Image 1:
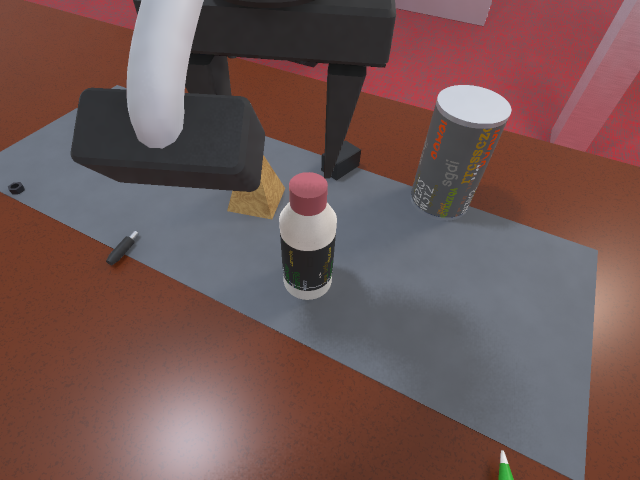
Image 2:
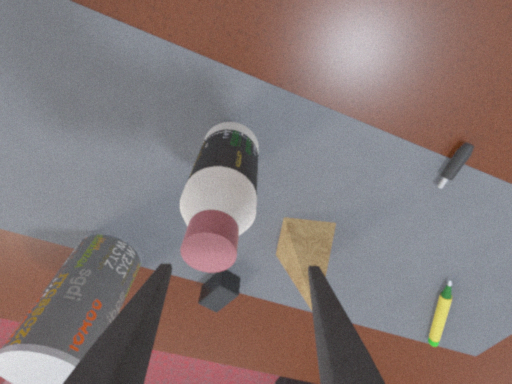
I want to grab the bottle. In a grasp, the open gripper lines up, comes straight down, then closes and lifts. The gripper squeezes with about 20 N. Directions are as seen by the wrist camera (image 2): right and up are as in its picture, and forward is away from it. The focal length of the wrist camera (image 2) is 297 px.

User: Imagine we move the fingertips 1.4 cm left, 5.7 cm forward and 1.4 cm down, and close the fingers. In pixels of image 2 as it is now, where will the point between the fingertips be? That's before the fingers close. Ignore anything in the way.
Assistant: (221, 265)

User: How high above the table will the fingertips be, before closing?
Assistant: 9.9 cm

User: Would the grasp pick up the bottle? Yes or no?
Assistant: No

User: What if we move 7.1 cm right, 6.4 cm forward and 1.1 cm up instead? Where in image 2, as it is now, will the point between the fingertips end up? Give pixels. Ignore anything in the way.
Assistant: (356, 224)

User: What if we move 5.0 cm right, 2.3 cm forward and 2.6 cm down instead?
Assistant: (342, 307)

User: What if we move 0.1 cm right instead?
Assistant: (240, 267)

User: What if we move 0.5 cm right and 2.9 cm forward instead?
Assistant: (251, 253)

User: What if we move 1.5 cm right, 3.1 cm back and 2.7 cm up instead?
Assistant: (282, 206)

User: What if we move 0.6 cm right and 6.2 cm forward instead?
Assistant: (254, 242)

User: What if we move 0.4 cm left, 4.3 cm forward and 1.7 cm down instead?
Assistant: (237, 278)
